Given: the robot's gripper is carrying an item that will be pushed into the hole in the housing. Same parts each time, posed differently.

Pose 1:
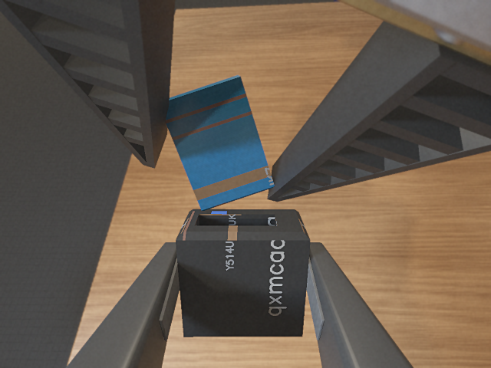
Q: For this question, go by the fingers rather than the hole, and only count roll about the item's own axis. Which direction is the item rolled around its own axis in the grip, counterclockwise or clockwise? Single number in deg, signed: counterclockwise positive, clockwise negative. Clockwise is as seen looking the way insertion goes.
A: -1
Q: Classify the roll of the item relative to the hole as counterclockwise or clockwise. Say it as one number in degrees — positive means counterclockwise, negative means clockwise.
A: 5
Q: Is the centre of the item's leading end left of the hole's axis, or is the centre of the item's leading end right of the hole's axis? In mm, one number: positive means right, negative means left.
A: 0.6
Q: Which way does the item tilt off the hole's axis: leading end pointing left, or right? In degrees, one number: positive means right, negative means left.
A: 18
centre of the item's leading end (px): (238, 195)
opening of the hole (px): (236, 219)
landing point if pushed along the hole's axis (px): (238, 212)

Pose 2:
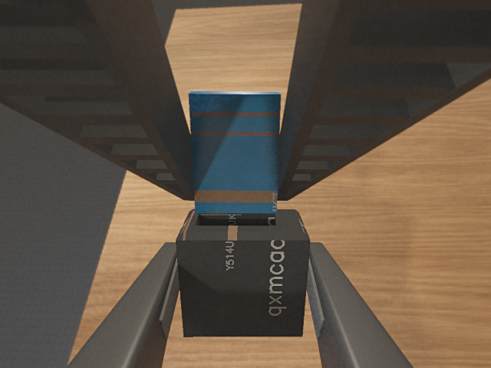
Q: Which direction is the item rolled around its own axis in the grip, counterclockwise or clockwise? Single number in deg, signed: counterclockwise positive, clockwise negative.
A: 0
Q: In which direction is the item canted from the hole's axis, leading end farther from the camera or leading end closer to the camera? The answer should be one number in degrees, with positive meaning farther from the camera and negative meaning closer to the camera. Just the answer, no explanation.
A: 0
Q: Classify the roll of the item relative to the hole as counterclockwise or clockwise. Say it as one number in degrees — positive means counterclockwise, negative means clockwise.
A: 0
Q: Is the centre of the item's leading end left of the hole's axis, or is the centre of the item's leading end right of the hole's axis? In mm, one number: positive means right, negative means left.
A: 0.0
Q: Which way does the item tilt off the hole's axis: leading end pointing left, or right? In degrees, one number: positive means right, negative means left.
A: 0
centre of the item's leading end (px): (236, 209)
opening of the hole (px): (236, 219)
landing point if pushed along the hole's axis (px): (236, 219)

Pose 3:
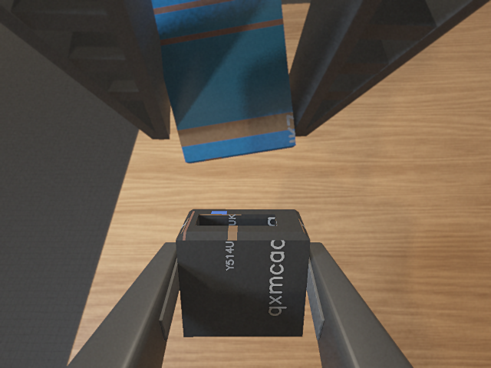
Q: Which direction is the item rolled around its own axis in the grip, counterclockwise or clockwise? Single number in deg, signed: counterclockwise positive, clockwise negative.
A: -7
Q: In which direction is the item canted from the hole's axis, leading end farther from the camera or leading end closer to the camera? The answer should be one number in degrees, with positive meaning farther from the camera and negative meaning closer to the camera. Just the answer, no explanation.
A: 4
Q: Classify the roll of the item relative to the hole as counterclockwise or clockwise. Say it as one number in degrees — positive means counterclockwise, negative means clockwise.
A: 0
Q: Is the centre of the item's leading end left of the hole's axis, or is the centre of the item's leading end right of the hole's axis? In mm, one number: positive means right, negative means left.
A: 1.5
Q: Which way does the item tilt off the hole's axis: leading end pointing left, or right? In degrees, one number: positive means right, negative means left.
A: 10
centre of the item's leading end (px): (241, 151)
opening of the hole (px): (236, 219)
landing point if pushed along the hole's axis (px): (241, 249)

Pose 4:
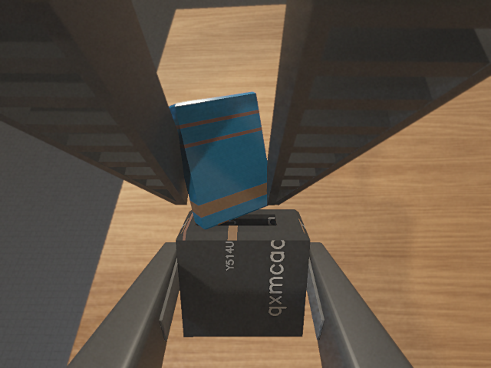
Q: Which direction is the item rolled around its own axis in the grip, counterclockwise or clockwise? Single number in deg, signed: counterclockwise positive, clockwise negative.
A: 30
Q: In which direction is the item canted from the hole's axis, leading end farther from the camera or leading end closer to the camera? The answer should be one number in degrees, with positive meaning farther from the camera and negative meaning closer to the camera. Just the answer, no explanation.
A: -3
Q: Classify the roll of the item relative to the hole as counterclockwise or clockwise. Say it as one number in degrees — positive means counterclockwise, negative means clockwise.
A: 30
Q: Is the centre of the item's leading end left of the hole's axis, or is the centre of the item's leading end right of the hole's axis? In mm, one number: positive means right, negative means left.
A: -0.2
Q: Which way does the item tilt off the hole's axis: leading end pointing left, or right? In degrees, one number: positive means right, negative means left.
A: 10
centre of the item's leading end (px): (235, 213)
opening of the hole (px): (236, 219)
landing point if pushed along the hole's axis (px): (235, 219)

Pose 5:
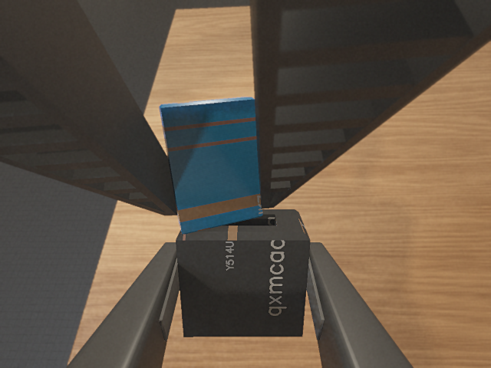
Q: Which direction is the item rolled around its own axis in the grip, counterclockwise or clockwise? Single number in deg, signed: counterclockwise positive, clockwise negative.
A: 20
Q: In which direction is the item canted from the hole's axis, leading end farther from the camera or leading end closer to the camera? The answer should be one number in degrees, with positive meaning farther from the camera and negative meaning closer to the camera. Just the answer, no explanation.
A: 0
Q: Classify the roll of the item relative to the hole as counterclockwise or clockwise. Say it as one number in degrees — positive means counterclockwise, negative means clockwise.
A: 20
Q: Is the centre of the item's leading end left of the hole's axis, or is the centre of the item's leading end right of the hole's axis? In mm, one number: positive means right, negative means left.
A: -5.5
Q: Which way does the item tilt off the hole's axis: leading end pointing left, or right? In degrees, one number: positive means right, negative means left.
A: 5
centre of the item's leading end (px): (221, 221)
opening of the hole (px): (236, 219)
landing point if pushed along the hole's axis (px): (221, 224)

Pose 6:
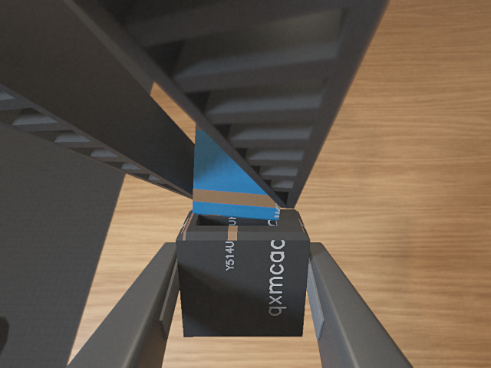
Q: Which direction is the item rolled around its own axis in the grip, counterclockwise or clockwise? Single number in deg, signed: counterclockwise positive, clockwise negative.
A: 26
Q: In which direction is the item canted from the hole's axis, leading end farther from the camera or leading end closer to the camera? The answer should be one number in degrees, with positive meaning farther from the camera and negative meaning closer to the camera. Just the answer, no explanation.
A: 0
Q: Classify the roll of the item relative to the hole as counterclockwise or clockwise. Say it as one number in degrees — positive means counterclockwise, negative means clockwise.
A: 0
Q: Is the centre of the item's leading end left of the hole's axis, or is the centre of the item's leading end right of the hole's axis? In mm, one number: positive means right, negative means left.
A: -0.2
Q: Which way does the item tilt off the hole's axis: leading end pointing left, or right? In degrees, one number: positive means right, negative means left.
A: -5
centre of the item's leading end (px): (236, 212)
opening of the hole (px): (236, 219)
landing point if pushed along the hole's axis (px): (236, 226)

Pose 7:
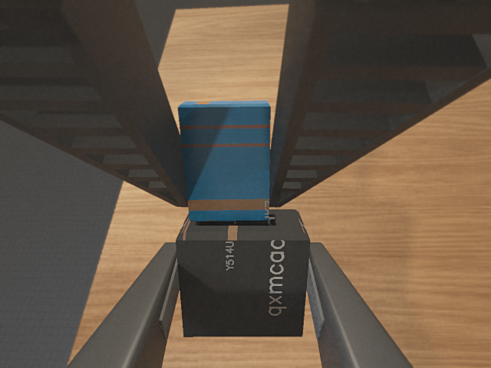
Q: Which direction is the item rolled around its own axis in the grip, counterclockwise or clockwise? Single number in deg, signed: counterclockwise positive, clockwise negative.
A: 0
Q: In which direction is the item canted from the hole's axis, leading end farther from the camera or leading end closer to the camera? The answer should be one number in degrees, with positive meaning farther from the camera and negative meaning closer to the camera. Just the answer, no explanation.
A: 5
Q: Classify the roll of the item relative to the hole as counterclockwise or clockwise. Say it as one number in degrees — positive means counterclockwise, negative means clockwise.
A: 0
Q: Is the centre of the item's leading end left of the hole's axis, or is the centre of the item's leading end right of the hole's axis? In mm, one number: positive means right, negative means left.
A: -2.3
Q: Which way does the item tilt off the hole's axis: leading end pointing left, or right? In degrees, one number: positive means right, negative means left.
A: 1
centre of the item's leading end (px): (230, 215)
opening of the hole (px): (236, 219)
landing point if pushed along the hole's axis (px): (230, 217)

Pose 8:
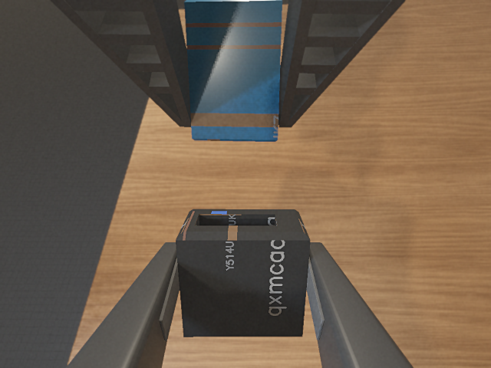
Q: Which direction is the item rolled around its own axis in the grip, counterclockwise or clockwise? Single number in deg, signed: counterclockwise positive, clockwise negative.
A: -5
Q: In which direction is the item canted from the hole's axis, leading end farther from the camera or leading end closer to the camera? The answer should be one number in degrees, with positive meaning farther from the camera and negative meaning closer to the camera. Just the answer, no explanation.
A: -1
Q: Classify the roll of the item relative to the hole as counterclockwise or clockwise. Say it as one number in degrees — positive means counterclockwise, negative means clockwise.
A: -5
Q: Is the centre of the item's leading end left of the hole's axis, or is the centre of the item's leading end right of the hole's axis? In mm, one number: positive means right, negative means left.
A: 0.1
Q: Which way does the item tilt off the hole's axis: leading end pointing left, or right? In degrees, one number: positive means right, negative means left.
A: 0
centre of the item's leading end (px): (236, 139)
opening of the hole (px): (236, 219)
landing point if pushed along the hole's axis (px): (236, 217)
